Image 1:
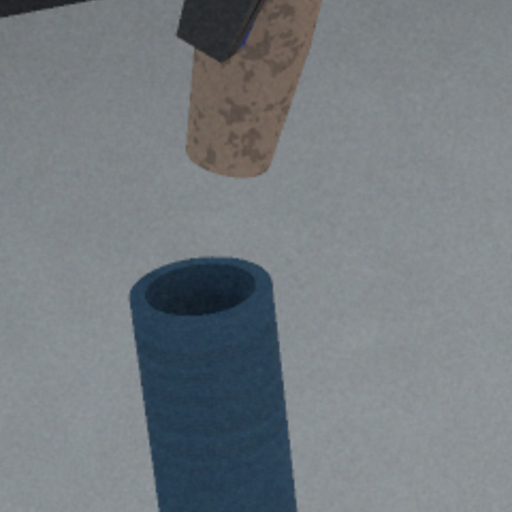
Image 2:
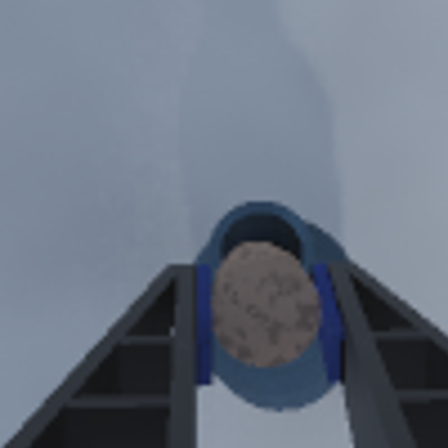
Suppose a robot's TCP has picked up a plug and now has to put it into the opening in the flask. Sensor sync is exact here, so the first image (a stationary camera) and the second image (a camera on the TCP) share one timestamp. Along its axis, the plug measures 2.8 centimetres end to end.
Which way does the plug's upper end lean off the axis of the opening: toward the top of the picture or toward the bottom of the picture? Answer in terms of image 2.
down

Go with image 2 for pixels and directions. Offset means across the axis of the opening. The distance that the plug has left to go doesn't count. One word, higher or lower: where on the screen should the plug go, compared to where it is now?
higher

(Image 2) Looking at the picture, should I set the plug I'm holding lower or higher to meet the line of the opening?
higher

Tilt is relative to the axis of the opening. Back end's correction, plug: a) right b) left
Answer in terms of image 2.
b

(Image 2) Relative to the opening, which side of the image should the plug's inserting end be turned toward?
Right
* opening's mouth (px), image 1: [200, 289]
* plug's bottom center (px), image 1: [228, 156]
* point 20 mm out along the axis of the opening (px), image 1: [178, 114]
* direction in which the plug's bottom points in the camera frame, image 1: [-0.21, 0.86, 0.47]
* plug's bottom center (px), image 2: [256, 274]
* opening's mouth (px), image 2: [261, 253]
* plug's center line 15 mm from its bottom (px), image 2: [261, 293]
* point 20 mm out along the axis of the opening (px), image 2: [255, 230]
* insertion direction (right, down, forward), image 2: [0.03, 0.23, 0.97]
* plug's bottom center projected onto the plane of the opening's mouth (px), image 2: [260, 288]
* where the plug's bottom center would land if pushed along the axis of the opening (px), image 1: [244, 295]

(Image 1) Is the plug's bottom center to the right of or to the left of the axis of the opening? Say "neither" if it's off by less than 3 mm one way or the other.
right

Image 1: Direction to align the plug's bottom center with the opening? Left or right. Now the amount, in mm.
4.4 mm left
